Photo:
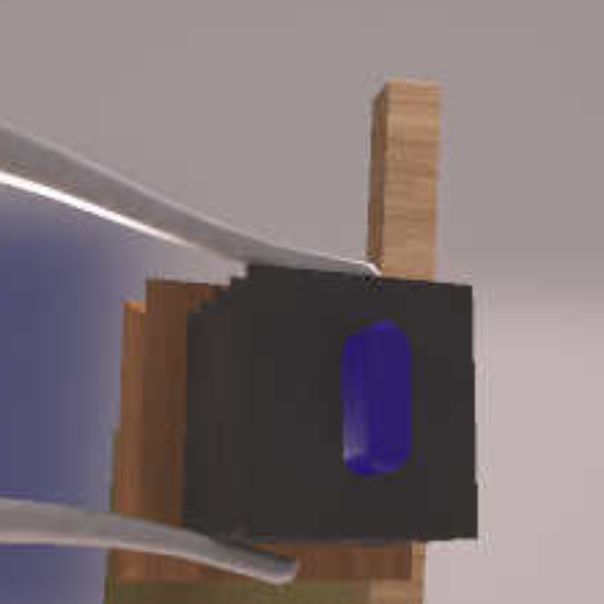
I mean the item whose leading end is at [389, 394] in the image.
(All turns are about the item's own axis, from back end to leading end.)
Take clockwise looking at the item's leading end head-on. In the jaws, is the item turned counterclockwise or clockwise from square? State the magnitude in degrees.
17° counterclockwise
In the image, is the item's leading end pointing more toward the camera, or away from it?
Toward
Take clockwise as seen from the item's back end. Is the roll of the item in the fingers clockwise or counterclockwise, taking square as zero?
Clockwise
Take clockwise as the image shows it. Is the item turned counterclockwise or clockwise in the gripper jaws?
Counterclockwise
